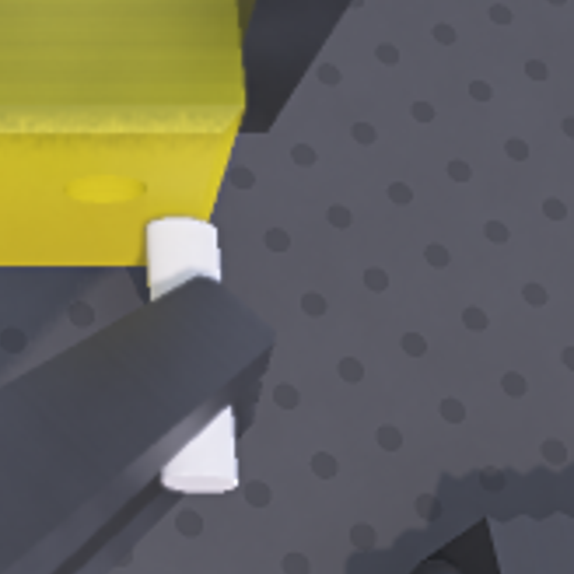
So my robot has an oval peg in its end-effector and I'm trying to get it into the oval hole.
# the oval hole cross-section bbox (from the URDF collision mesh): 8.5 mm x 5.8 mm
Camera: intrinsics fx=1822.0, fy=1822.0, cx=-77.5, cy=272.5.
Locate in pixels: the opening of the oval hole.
(105, 189)
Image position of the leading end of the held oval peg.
(181, 229)
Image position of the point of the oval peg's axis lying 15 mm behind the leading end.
(190, 361)
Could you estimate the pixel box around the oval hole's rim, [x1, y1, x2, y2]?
[63, 175, 147, 202]
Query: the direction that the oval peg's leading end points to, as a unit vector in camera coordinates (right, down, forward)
[0.00, -0.89, 0.47]
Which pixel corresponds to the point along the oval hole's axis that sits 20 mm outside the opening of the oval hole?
(114, 374)
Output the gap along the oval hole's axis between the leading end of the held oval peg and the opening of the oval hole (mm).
2
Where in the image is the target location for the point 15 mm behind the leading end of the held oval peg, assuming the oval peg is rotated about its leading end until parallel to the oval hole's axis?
(190, 364)
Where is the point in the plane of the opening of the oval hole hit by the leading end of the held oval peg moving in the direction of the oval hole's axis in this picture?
(180, 215)
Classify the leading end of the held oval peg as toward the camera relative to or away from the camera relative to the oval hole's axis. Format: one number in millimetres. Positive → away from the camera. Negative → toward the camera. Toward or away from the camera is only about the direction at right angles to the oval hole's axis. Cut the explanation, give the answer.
7
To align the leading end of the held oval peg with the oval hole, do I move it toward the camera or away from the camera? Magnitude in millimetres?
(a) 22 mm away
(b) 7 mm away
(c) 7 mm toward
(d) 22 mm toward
c
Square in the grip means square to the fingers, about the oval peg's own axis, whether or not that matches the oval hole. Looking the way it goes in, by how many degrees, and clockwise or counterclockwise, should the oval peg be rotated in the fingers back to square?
It should be rotated 14° counterclockwise back to square.
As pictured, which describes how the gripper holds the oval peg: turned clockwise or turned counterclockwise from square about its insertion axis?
It's held turned clockwise from square.
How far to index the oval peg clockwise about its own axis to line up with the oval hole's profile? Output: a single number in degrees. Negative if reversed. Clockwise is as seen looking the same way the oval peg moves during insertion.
-12
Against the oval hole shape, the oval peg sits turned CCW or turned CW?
CW
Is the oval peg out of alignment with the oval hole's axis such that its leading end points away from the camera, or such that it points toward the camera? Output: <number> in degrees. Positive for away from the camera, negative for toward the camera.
3
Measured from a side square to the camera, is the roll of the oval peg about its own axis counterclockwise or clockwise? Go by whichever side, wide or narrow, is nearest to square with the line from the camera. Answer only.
clockwise
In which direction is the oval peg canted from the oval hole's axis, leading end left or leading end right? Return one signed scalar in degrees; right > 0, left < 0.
0
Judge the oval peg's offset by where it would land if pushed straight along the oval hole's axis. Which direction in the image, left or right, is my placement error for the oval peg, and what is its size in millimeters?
Right, 7 mm
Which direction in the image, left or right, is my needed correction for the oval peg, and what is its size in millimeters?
Left, 7 mm
